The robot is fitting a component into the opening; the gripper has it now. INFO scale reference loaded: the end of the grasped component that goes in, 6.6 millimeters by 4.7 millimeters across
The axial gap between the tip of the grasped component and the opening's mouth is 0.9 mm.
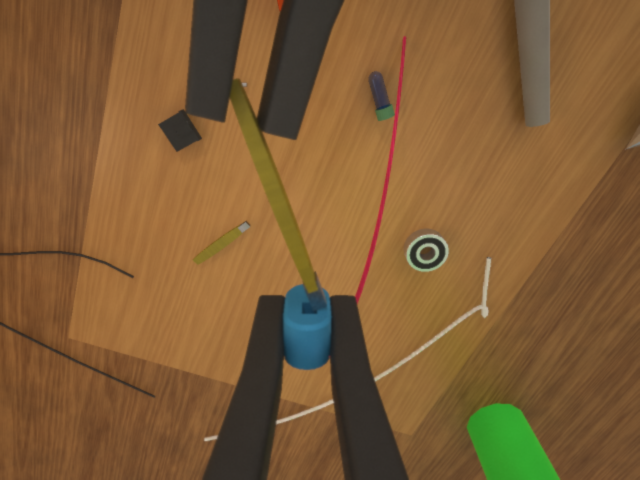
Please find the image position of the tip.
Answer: [319, 304]

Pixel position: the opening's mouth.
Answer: [309, 307]

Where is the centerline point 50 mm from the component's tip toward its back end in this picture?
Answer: [263, 160]

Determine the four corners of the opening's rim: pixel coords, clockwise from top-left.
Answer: [302, 302], [317, 302], [317, 313], [301, 313]

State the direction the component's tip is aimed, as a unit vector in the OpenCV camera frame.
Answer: [0.31, 0.87, 0.38]

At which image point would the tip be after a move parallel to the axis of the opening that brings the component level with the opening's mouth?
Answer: [319, 306]

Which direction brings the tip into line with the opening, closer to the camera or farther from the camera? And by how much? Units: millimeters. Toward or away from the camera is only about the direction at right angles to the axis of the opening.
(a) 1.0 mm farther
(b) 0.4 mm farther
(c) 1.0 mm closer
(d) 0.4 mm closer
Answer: c

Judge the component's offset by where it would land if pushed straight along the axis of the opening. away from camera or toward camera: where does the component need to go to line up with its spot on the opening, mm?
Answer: toward camera, 1.0 mm

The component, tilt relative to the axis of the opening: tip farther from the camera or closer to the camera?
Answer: Farther

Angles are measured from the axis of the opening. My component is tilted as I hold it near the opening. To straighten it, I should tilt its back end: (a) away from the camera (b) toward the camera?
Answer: a

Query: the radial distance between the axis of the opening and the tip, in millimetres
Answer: 3.4 mm
